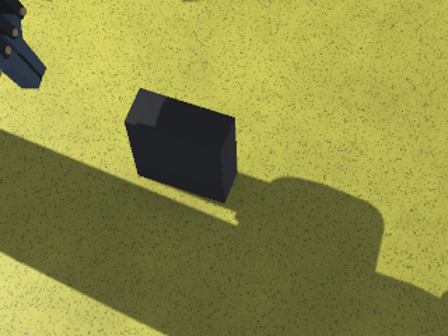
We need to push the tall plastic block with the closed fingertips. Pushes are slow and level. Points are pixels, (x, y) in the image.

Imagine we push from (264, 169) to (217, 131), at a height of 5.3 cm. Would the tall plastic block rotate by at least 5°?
Yes
